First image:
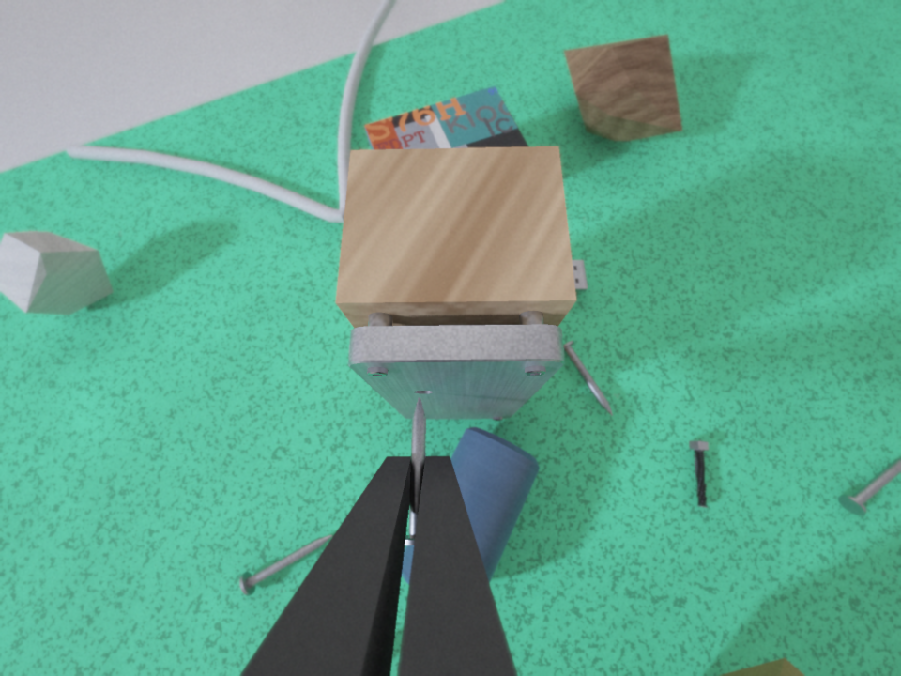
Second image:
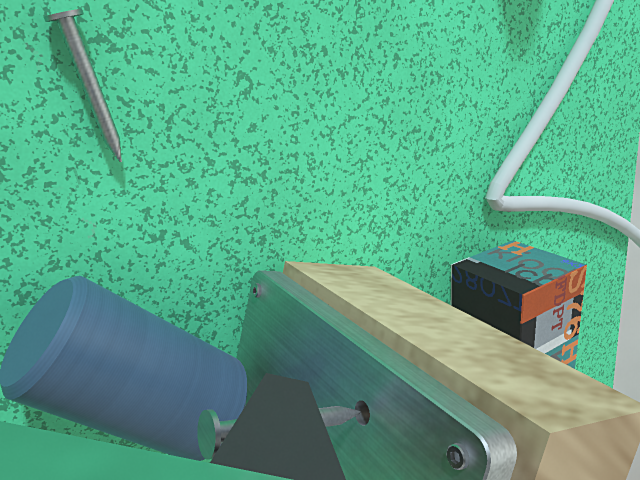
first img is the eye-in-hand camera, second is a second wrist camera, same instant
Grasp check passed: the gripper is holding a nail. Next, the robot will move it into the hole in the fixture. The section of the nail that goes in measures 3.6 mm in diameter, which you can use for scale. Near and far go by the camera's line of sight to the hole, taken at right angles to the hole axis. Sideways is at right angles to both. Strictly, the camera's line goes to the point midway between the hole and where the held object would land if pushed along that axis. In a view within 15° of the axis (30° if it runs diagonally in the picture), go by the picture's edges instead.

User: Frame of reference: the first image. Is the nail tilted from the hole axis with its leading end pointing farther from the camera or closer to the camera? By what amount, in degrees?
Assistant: 0°
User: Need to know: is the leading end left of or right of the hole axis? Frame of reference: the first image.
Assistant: left
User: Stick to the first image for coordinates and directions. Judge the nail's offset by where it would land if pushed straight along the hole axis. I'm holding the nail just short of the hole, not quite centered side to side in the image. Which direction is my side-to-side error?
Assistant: Leftward.
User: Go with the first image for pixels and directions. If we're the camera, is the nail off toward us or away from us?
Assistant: toward us
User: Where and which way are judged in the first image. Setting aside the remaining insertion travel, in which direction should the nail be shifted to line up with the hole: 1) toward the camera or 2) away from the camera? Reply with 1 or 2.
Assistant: 2
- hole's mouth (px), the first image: (423, 392)
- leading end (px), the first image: (419, 397)
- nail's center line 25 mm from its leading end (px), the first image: (417, 503)
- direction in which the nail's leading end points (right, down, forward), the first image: [0.00, -0.95, 0.32]
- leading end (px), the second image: (359, 412)
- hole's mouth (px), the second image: (362, 412)
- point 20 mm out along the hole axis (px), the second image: (278, 425)
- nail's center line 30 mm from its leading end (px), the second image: (223, 431)
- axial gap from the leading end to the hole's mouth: 1.6 mm
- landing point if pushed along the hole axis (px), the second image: (365, 411)
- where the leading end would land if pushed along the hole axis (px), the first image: (419, 391)
